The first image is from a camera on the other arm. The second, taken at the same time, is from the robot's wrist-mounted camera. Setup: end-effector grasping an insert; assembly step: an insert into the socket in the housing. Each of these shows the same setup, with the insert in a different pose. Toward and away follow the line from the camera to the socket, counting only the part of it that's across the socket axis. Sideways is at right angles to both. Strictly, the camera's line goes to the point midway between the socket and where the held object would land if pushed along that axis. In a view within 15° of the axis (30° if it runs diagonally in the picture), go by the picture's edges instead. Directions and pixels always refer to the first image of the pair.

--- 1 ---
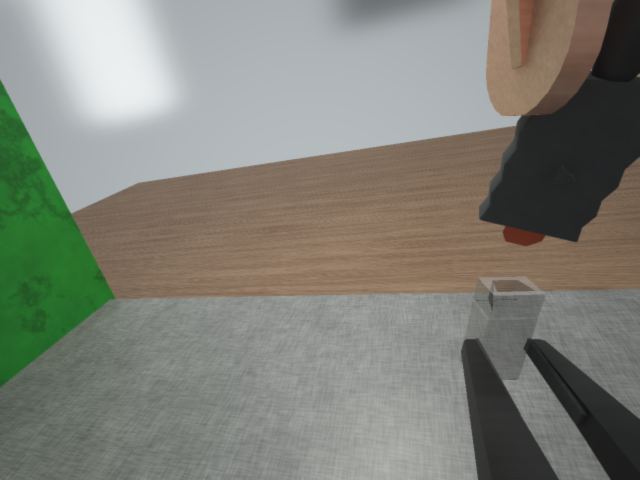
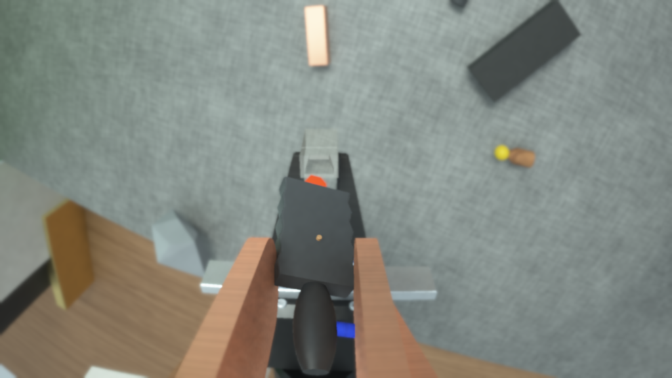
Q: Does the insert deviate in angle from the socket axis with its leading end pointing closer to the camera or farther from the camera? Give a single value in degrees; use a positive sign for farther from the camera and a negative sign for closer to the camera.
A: +13
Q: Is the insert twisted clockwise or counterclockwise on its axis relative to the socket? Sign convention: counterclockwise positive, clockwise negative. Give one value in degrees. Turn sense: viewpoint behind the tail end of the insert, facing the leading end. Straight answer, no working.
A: -22
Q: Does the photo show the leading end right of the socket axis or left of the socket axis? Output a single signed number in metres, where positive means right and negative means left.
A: -0.0015
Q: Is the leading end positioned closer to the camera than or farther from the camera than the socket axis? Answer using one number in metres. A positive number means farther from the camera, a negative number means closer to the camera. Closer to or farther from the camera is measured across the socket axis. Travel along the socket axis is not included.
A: +0.0005
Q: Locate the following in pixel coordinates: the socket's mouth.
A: [510, 285]

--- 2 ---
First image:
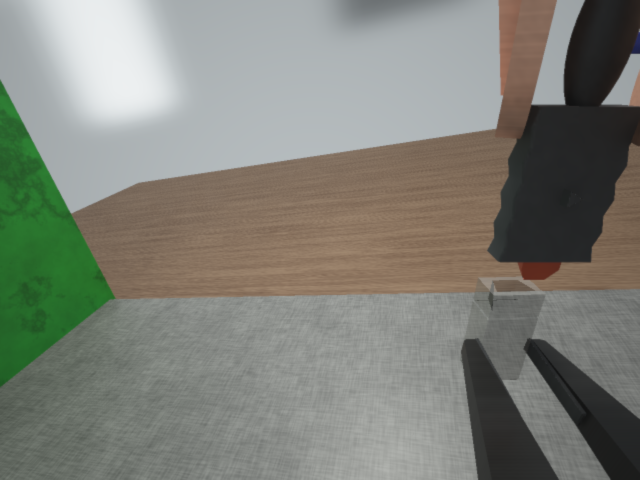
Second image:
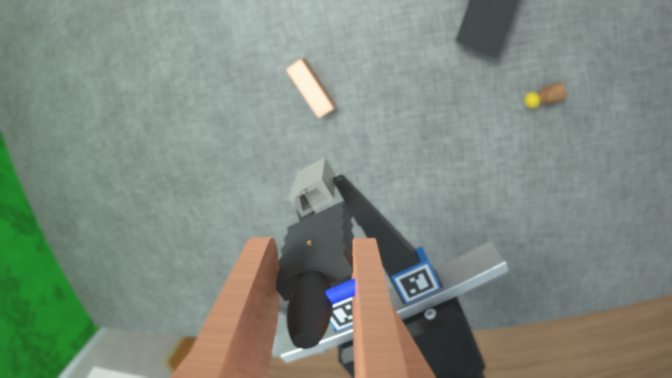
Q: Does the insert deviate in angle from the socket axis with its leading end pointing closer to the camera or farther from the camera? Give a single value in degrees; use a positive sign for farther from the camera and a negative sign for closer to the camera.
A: 0
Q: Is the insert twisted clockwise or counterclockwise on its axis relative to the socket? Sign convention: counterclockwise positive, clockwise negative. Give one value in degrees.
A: -2
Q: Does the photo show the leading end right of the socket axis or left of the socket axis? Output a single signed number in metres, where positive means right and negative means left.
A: +0.0036
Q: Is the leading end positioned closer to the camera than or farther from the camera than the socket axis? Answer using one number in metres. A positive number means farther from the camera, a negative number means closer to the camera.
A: -0.0033
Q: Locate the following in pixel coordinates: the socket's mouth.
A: [510, 285]

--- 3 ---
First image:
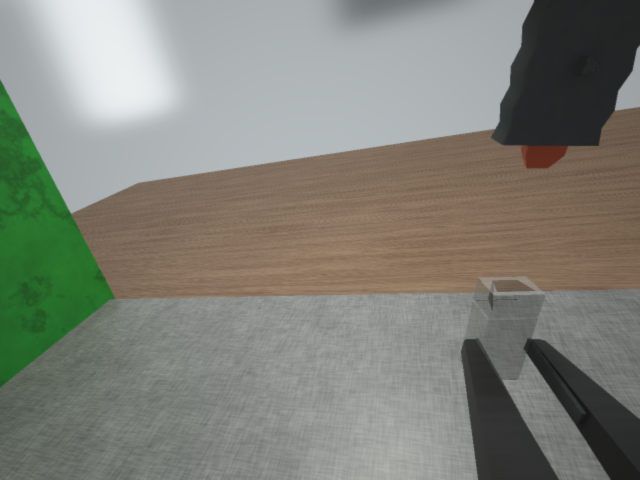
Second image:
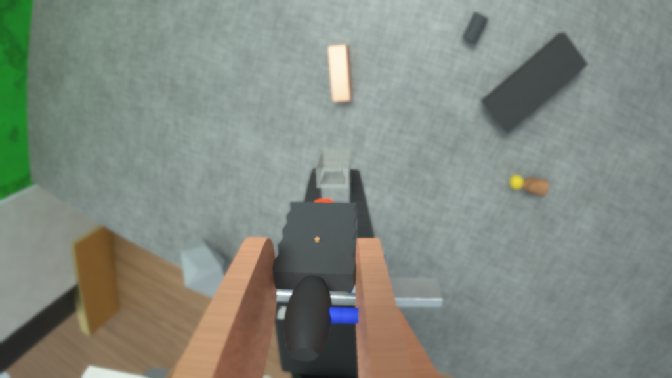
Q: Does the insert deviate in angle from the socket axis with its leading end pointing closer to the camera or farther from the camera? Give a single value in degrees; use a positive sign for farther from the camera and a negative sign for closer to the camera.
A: +6
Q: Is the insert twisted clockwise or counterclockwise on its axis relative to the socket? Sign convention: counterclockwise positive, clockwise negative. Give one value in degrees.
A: -1
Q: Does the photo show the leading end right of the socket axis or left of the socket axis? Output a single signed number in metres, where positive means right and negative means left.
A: -0.0017
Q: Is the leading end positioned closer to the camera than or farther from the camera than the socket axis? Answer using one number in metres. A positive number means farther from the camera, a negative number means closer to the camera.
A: +0.0021
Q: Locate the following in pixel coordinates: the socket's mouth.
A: [510, 285]

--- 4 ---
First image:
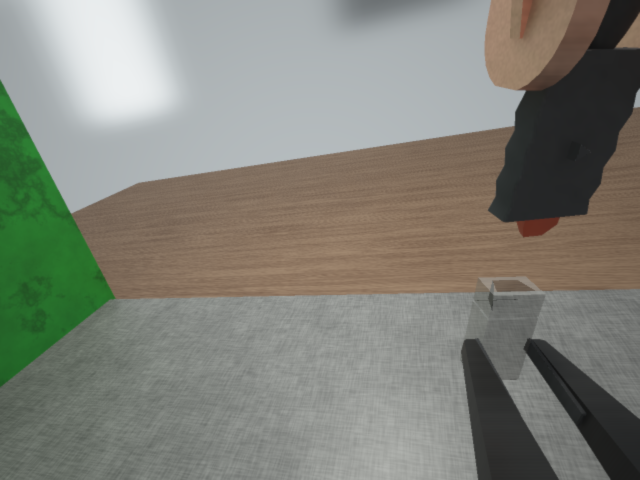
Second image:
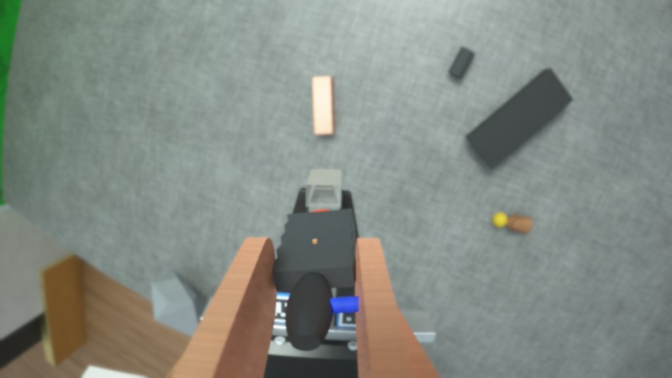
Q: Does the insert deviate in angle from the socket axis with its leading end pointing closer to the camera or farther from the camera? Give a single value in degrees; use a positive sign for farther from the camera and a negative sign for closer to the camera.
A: +6
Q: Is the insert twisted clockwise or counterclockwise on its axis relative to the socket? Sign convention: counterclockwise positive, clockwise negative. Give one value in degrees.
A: +7
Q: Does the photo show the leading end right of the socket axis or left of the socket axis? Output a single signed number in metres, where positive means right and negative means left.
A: +0.0008
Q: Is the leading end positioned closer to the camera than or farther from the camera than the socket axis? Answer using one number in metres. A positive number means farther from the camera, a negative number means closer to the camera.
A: -0.0011
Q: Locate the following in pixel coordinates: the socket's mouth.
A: [510, 285]
